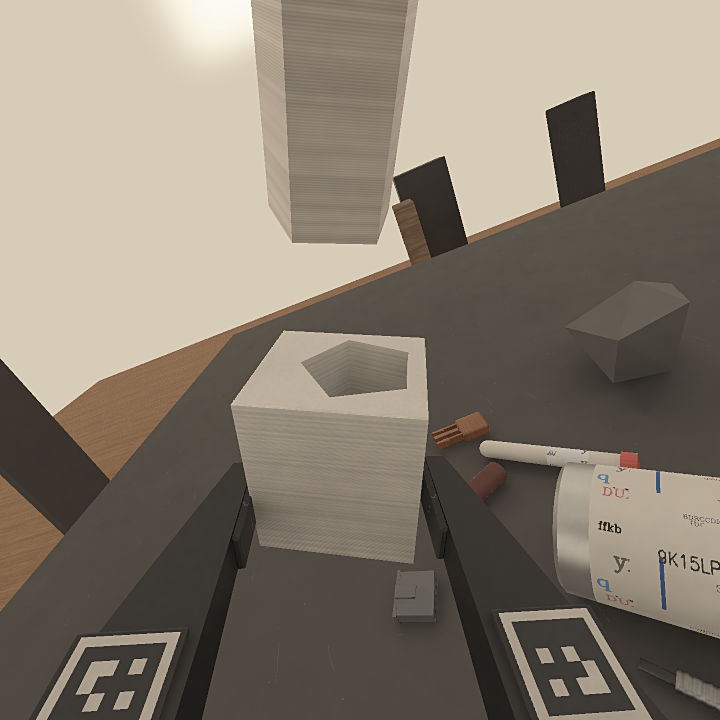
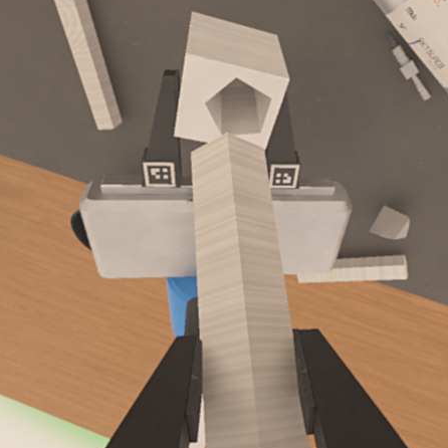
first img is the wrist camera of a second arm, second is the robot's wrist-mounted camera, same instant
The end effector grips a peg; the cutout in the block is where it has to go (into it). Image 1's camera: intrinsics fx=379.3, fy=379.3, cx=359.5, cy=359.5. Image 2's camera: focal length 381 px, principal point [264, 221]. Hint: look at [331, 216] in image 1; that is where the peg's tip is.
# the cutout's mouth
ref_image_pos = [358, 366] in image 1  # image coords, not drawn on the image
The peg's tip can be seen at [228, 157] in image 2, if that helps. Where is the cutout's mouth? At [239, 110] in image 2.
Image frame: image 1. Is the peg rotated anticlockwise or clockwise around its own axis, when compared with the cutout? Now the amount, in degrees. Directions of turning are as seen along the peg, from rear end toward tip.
3° clockwise
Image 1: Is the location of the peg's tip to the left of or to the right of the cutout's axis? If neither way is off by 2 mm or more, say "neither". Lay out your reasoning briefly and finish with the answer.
Tip at [331, 216], cutout at [358, 366]
Gap along the axis ≈ 32.9 mm
Pushed straight in, it lands at [336, 364]
Its miss has a component of 21.9 px to the left
Scale that way ≈ 4.27 px/mm
Offset = 21.9 / 4.27 = 5.1 mm
Final answer: Left
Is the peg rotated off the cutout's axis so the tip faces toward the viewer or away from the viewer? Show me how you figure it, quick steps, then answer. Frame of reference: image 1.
If it were straight, the peg would be seen about 81° from end-on
It's seen about 65° from end-on
Its rear end leans 81 - 65 = 16° toward the viewer, so its tip points away from the viewer
Final answer: Away
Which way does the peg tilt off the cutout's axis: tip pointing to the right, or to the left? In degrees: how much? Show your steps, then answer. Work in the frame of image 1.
Tip at [331, 216]
20 mm back along its center line: [335, 92]
If it were straight, that would be at [326, 90]
The difference has a component of 9.7 px to the right
At about 6.22 px/mm, that's 9.7 / 6.22 = 1.6 mm
Its rear end leans asin(1.6 / 20) = 5° that way, so its tip points to the left
Final answer: 5° left
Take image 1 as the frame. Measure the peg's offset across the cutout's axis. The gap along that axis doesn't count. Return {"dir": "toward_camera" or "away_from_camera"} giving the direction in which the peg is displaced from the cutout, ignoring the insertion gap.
{"dir": "away_from_camera"}
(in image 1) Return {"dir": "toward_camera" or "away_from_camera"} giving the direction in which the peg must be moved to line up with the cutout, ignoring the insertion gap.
{"dir": "toward_camera"}
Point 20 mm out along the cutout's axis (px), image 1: [358, 282]
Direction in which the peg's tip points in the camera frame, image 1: [-0.09, 0.70, 0.71]
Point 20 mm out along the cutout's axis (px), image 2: [241, 138]
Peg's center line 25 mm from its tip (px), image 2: [234, 222]
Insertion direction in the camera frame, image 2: [-0.08, -0.72, 0.69]
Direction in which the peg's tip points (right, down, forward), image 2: [-0.12, -0.89, 0.45]
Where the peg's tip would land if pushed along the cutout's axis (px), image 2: [226, 107]
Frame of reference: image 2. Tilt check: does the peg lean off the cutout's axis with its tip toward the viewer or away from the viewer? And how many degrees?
17° toward
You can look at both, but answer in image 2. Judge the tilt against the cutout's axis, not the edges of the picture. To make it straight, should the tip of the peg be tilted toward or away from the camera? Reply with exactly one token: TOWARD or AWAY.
AWAY
